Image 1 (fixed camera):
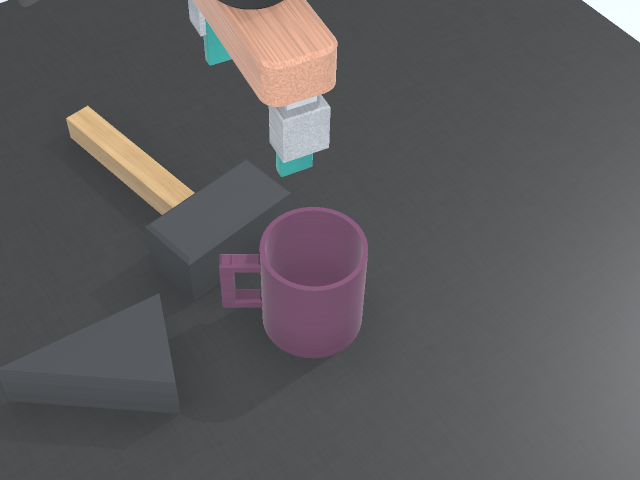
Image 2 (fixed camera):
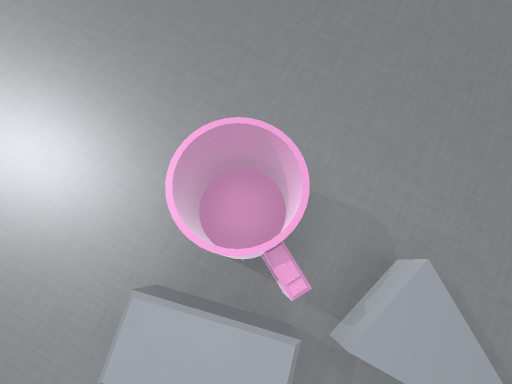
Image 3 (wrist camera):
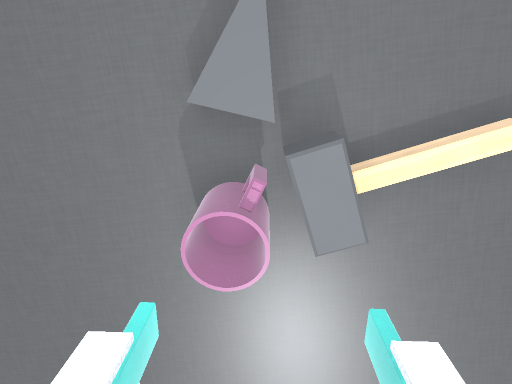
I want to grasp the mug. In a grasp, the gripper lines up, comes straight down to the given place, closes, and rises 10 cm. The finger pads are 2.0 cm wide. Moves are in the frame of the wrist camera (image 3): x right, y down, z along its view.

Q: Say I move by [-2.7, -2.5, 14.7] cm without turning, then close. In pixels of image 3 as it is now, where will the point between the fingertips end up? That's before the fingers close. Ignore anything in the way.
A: [228, 230]

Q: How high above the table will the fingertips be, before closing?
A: 4.1 cm

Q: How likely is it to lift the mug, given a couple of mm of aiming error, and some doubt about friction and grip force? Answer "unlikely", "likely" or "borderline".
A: likely

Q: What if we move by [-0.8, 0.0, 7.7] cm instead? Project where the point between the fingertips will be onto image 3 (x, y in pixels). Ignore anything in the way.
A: [248, 278]
